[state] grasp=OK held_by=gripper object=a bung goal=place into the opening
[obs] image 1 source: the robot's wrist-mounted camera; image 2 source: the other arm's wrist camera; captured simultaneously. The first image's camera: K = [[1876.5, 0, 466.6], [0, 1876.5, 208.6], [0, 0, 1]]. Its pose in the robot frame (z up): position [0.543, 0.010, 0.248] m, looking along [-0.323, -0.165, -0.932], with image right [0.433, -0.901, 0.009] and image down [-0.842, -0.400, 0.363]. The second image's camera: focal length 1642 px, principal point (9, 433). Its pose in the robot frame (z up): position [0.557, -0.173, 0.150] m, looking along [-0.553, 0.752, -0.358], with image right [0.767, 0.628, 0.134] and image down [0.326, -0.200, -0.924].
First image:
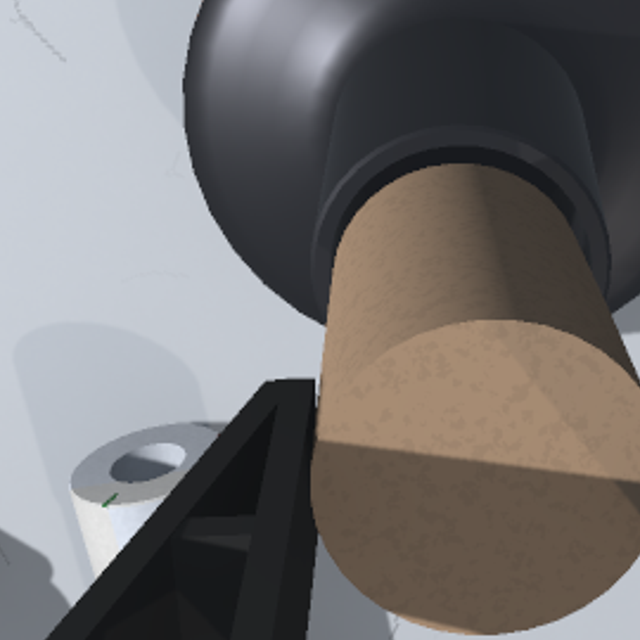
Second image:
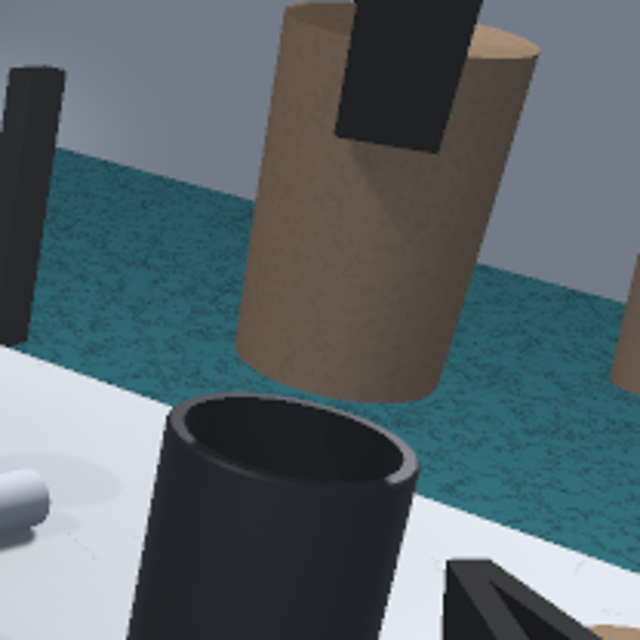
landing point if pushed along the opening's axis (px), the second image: (318, 441)
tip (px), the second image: (336, 361)
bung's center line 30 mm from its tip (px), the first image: (483, 446)
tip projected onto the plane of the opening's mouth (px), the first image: (457, 240)
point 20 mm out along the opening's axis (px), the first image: (462, 365)
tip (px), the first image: (457, 281)
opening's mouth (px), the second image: (292, 437)
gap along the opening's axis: 9.2 mm
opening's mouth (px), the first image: (460, 269)
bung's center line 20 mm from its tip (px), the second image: (376, 179)
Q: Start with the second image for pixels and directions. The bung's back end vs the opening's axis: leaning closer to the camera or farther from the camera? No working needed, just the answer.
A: closer
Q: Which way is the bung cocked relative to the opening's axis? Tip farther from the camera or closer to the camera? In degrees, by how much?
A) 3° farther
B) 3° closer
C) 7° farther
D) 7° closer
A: A
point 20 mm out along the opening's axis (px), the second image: (330, 259)
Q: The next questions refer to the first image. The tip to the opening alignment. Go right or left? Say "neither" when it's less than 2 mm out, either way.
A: neither
